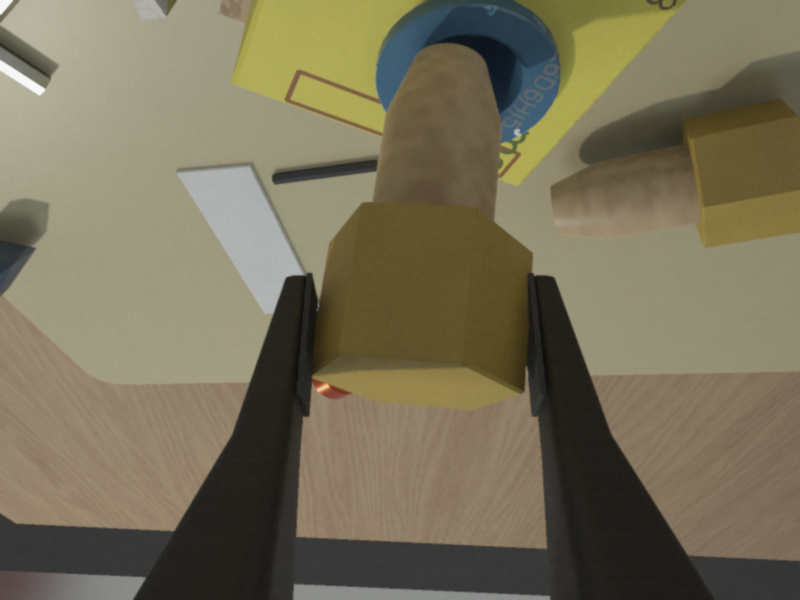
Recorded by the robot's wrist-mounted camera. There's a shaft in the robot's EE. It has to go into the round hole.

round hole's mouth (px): x=467, y=85
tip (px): x=449, y=68
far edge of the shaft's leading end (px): x=450, y=91
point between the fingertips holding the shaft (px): x=419, y=286
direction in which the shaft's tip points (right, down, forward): [0.12, -0.93, 0.34]
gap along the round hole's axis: 2.6 mm
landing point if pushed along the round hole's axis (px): x=449, y=59
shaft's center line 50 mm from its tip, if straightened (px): x=448, y=294
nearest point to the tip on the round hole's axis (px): x=467, y=95
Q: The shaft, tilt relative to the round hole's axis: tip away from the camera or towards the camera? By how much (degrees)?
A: towards, 12°
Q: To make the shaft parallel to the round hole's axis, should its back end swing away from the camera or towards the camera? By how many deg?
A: towards, 12°
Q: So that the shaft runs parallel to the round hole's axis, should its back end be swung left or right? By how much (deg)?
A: right, 5°
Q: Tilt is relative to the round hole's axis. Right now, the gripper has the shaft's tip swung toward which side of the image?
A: Right
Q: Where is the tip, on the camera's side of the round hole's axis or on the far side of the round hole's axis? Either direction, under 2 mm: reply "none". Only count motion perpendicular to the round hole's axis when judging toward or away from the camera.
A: camera's side
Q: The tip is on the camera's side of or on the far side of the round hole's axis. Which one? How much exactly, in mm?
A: camera's side, 6.5 mm
